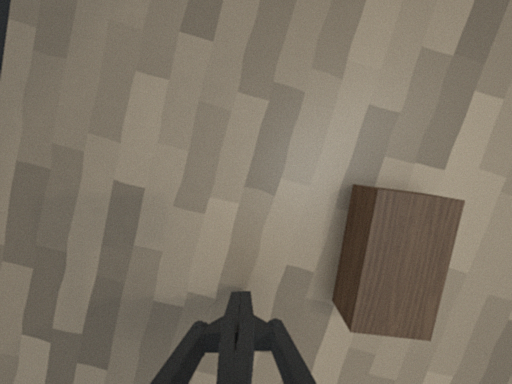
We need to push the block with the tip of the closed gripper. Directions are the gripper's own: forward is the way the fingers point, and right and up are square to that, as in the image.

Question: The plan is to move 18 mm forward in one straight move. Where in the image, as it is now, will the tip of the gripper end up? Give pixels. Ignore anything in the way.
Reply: (242, 284)

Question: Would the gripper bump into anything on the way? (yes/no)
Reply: yes

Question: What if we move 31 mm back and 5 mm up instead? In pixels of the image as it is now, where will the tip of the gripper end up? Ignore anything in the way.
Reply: (238, 324)

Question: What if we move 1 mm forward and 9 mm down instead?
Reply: (241, 309)

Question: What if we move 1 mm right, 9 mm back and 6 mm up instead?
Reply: (242, 299)

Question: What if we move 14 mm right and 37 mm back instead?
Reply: (264, 339)
